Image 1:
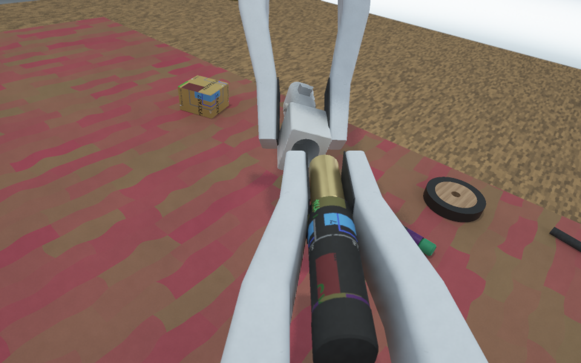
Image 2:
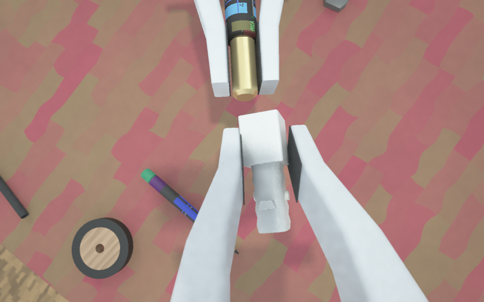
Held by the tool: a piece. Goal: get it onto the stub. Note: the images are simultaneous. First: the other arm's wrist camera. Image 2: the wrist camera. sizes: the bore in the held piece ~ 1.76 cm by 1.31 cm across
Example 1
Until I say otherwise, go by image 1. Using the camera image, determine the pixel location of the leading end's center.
(304, 154)

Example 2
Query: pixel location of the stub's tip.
(323, 168)

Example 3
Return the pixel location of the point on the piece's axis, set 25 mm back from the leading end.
(300, 125)

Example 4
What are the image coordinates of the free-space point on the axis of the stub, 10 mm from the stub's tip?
(321, 155)

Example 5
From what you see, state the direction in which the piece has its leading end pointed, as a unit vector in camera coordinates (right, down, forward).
[0.04, 0.65, -0.76]

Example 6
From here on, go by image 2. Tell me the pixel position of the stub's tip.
(245, 97)

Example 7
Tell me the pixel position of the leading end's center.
(262, 118)

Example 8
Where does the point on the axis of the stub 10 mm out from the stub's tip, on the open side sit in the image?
(246, 116)

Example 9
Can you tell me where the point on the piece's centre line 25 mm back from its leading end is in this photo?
(267, 166)

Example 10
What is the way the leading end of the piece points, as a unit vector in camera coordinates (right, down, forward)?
[-0.10, -0.98, 0.16]

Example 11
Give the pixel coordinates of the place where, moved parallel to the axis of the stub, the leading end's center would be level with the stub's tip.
(261, 96)

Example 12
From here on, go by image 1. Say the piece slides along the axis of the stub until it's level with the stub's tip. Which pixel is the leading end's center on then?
(304, 168)

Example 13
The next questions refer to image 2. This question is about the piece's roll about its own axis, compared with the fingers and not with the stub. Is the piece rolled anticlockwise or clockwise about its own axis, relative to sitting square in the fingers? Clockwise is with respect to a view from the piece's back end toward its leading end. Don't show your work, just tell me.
anticlockwise

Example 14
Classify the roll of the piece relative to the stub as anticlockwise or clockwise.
anticlockwise

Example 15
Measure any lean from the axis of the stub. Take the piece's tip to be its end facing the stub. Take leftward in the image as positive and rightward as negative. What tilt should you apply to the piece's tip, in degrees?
-2°

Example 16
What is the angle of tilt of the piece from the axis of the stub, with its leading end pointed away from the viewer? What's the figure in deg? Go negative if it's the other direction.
+3

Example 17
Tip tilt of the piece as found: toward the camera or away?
As found, the tip is tilted 3° away from the camera.
